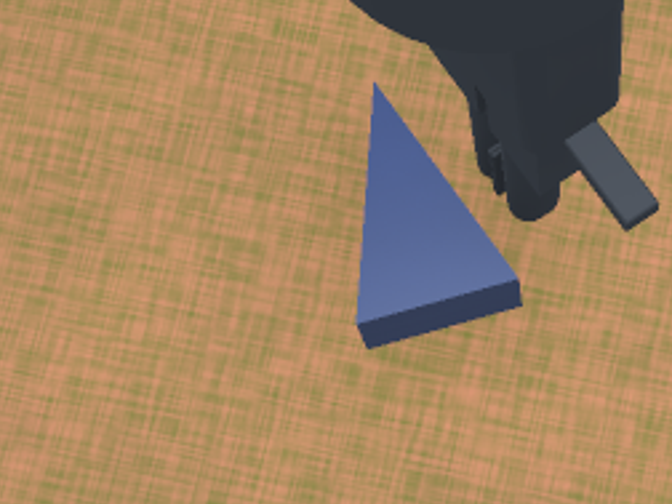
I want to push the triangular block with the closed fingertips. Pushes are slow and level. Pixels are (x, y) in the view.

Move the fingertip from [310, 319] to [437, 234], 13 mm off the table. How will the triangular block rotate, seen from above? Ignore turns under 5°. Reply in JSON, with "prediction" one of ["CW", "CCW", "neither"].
{"prediction": "CCW"}
